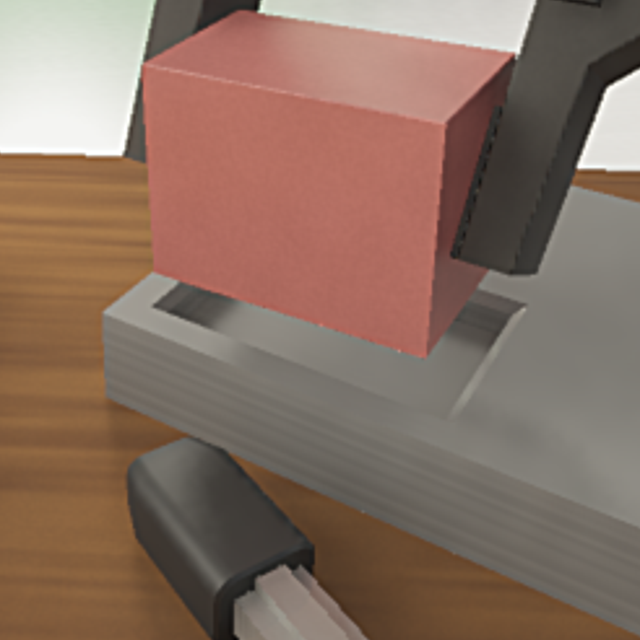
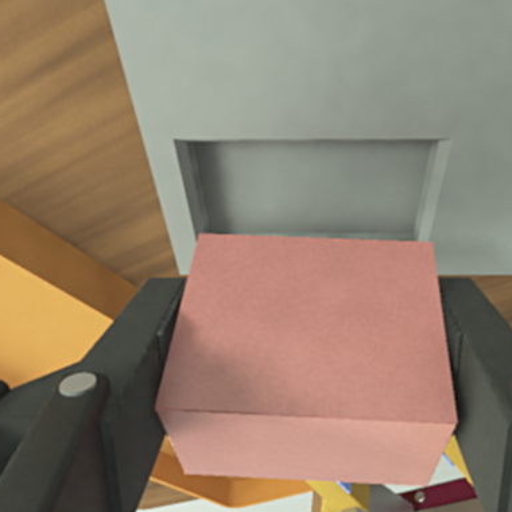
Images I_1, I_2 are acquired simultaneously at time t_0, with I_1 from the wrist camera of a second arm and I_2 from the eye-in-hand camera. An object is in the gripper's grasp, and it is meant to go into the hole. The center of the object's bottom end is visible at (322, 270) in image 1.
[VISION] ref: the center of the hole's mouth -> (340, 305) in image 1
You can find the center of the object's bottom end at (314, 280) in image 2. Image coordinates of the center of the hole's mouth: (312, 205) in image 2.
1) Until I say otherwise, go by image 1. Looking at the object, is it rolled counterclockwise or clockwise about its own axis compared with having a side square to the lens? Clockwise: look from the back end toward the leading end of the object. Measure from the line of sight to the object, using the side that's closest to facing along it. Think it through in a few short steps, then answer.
Across its leading end, its midline runs from (200, 235) to (461, 310)
Square to the camera, that would run from (180, 265) to (469, 275)
So it's rolled about 25° clockwise
So: clockwise
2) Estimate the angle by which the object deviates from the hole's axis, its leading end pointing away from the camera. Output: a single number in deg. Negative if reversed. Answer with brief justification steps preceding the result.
If it were straight, the object would be seen about 57° from end-on
It's seen about 58° from end-on
Its back end leans 58 - 57 = 1° farther from the camera, so its leading end points closer to the camera
So: -1
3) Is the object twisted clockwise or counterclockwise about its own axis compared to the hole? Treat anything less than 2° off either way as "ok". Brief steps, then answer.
Across its leading end, its midline runs from (200, 235) to (461, 310)
Matched to the hole, that would run from (200, 235) to (461, 310)
So it's rolled about 0°
So: ok
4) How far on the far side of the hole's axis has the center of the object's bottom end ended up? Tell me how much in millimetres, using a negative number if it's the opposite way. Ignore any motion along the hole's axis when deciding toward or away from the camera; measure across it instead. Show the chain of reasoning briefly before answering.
Image 1: leading end at (322, 270), hole at (340, 305)
Image 2: leading end at (314, 280), hole at (312, 205)
Let g be the gap along the axis, d the offset away from image 1's camera, and s the offset to the right in image 1
s ≈ -3.6 mm
In image 1 it looks 5.6 mm out along the axis: 0.82 g + 0.57 d + 0.01 s = 5.6
In image 2 it looks 16.9 mm out along the axis: 0.71 g - 0.65 d - 0.27 s = 16.9
Solving: g = 13.6 mm, d = -9.7 mm
So: -9.7
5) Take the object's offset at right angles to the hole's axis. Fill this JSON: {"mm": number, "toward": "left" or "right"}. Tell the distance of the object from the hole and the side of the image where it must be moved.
{"mm": 3.6, "toward": "right"}
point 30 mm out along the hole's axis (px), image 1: (354, 159)
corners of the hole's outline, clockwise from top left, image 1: (165, 304), (259, 224), (514, 306), (445, 411)
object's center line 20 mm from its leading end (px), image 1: (324, 164)
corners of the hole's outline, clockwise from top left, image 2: (184, 146), (441, 146), (417, 254), (207, 254)
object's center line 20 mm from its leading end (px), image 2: (310, 360)
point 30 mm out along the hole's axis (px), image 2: (312, 316)
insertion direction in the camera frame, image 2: [0.00, -0.72, 0.70]
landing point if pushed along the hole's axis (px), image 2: (314, 236)
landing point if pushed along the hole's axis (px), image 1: (316, 335)
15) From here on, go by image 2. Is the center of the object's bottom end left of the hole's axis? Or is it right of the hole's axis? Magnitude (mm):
0.4 mm right
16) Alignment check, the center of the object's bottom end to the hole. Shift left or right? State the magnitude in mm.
0.4 mm left
